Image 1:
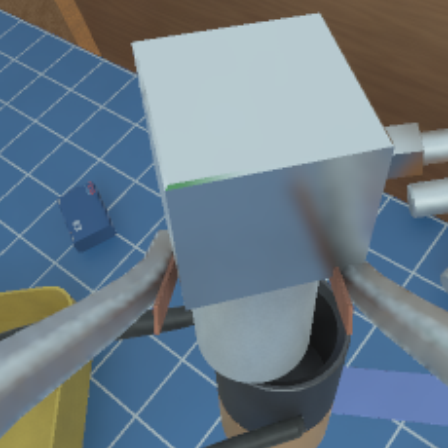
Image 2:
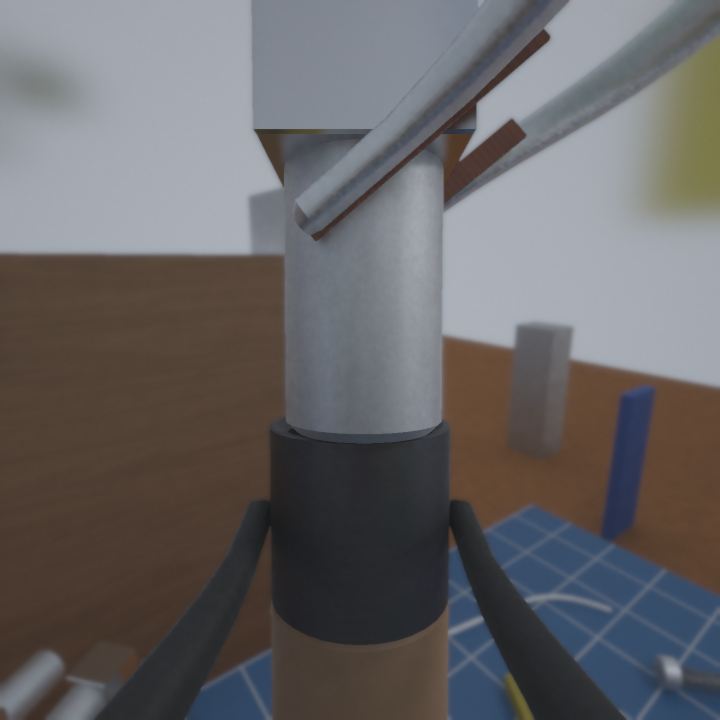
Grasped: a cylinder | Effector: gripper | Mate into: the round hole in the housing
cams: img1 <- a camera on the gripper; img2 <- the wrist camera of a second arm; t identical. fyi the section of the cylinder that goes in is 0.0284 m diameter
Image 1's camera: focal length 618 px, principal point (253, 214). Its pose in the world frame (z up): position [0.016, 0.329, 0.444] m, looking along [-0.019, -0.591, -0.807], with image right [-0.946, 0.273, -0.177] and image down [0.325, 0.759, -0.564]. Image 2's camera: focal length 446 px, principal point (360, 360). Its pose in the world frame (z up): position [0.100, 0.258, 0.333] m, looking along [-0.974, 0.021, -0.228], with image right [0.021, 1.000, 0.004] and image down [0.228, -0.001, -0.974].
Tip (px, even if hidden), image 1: (253, 332)
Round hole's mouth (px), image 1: (280, 323)
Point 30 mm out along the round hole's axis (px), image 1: (285, 257)
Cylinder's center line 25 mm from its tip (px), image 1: (253, 279)
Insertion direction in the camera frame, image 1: [0.00, 0.61, 0.79]
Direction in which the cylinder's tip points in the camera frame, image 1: [0.00, 0.61, 0.79]
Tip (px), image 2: (363, 428)
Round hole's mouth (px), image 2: (360, 421)
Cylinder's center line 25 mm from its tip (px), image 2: (363, 292)
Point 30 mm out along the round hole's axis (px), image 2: (360, 271)
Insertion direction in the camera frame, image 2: [0.00, 1.00, 0.04]
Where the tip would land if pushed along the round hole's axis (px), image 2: (363, 428)
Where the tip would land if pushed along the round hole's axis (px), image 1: (253, 332)
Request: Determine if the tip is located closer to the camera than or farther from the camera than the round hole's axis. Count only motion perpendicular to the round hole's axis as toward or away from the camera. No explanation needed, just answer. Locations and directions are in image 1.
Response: Closer
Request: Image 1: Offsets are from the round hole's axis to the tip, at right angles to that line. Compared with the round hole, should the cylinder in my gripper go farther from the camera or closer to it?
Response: It should go farther from the camera.
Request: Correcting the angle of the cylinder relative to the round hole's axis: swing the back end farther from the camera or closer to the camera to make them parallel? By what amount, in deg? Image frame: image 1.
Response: 0 degrees
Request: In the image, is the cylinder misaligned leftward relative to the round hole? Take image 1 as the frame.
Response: Yes
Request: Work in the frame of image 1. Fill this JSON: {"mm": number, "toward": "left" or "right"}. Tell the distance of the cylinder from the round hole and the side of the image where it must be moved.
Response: {"mm": 6.9, "toward": "right"}
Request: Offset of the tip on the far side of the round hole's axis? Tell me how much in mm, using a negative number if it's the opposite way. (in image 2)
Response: -7.4
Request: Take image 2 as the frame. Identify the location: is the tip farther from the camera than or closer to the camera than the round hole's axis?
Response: Closer
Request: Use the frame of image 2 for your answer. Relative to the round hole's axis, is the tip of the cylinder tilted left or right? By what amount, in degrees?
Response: 0 degrees
